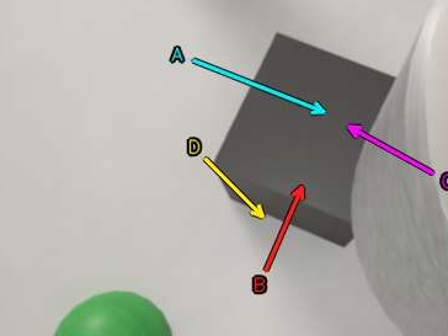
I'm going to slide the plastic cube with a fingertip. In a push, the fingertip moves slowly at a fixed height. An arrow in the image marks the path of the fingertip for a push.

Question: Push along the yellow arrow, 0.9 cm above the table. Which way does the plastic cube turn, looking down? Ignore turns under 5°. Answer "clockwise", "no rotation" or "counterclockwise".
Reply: counterclockwise
